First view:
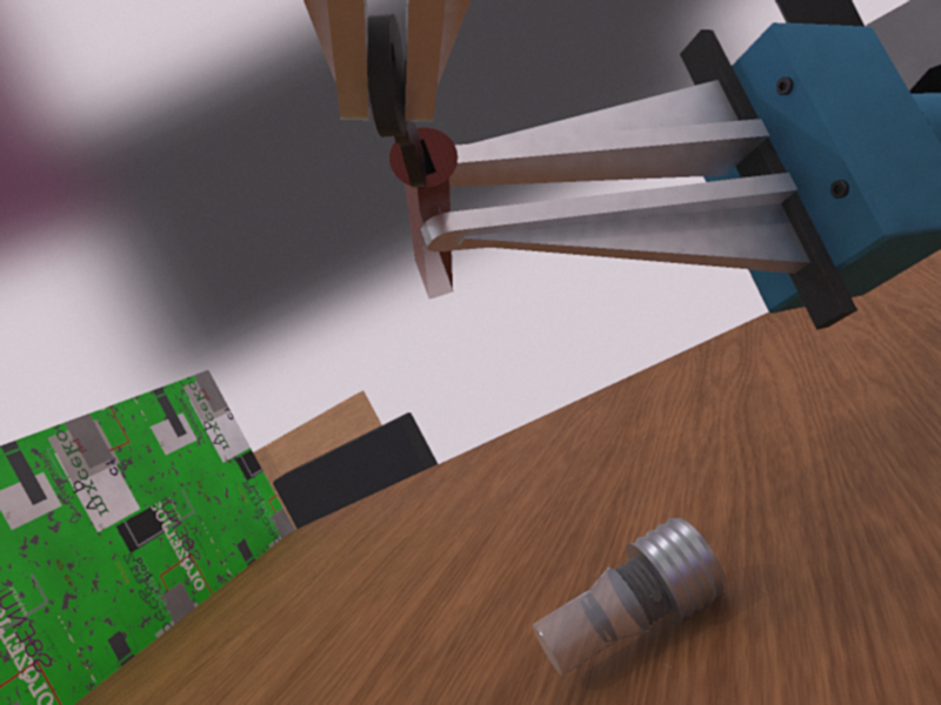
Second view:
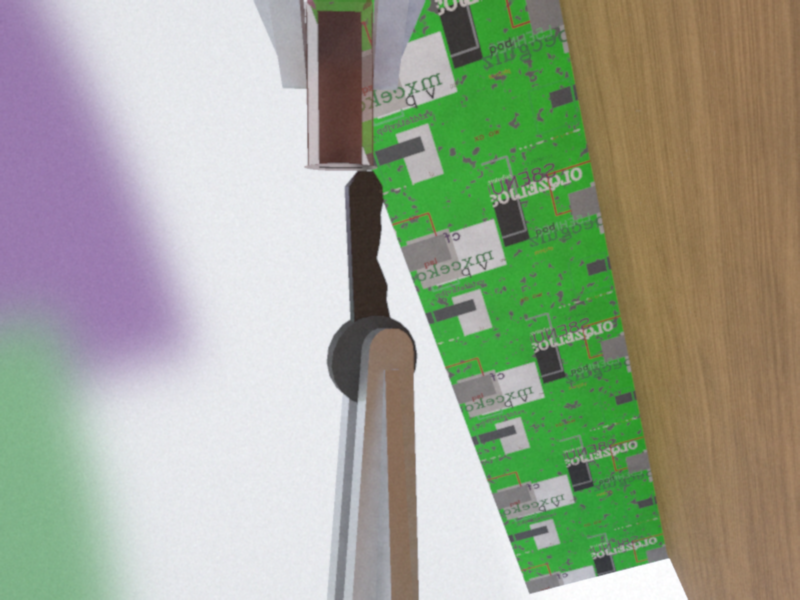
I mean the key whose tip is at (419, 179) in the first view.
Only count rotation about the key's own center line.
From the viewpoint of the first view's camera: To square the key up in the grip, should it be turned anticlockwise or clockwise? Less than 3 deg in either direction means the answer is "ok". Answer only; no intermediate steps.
ok

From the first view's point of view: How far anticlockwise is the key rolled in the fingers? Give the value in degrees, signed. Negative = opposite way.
1
